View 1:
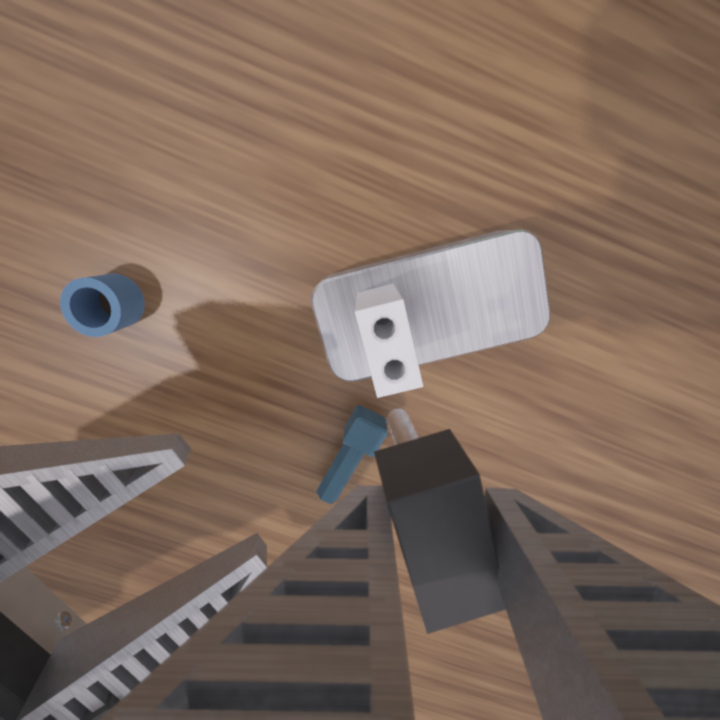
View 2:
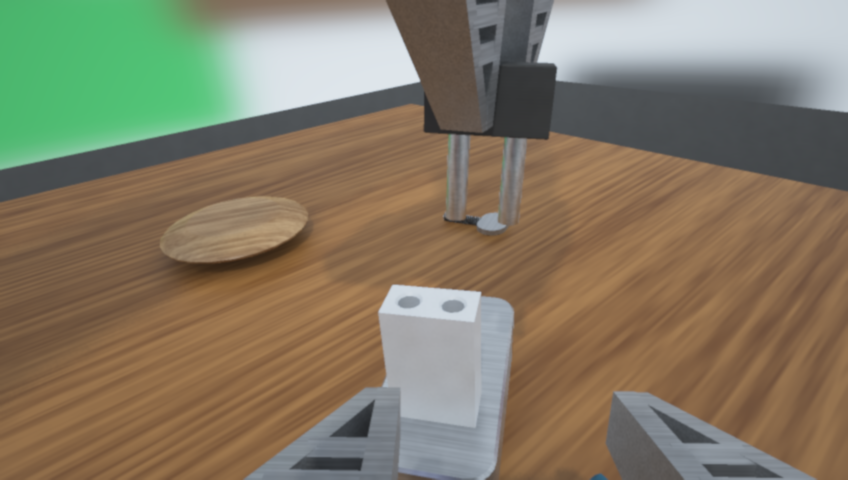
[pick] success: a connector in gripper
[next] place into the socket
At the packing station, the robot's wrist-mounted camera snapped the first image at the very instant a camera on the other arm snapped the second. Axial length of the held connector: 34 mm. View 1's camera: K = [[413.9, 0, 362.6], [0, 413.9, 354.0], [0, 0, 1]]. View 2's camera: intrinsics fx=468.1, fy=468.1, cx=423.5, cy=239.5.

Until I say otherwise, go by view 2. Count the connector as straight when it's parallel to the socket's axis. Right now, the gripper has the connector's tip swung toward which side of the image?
Left
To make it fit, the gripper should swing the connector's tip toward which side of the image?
Right
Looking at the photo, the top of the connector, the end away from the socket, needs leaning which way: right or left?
left
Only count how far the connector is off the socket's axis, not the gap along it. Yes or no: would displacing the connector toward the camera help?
No
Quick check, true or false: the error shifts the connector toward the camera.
True
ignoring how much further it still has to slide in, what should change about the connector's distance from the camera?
make it farther
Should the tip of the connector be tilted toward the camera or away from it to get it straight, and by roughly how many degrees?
Away from the camera, 5°
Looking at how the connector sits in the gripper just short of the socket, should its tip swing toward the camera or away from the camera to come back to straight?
Its tip should swing 5° away from the camera.
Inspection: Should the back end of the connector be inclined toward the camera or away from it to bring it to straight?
The back end should be inclined 5° toward the camera.
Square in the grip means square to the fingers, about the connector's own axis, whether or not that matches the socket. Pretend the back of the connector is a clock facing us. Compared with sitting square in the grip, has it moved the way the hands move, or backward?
It has moved backward, 16°.
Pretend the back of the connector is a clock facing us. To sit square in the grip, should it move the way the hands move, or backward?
It should move the way the hands move, 16°.
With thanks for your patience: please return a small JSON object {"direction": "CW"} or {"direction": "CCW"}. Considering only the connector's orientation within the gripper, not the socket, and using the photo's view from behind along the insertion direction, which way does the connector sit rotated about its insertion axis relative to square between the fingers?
{"direction": "CCW"}
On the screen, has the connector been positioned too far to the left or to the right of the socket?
It has been positioned too far to the right.
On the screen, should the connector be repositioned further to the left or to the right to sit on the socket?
It should be repositioned further to the left.
